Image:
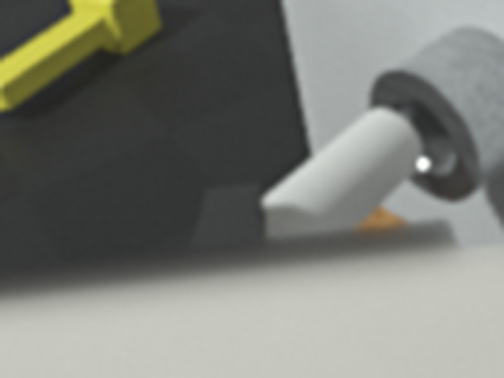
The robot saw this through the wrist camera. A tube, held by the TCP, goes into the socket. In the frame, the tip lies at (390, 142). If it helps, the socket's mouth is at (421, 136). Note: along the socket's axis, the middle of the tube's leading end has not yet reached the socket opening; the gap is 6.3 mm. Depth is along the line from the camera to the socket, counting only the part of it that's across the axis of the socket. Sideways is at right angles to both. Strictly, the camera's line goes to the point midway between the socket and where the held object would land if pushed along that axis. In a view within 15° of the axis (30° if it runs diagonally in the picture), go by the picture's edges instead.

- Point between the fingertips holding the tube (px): (244, 249)
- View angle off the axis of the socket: 55°
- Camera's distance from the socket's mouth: 14.1 cm
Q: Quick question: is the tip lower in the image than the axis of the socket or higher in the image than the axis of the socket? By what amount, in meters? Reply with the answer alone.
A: 0.0017 m higher
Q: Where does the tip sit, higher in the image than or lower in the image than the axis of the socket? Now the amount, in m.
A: 0.0017 m higher
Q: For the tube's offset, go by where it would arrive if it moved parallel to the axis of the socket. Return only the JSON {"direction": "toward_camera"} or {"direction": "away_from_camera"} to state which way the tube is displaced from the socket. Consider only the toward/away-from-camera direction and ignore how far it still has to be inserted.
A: {"direction": "toward_camera"}
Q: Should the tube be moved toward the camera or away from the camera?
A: away from the camera
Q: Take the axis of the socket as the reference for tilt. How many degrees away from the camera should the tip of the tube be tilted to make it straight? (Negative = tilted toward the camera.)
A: -11°
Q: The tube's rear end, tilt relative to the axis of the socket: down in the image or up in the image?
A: Down
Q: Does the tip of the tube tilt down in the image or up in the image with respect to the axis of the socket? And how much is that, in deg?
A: 5° up
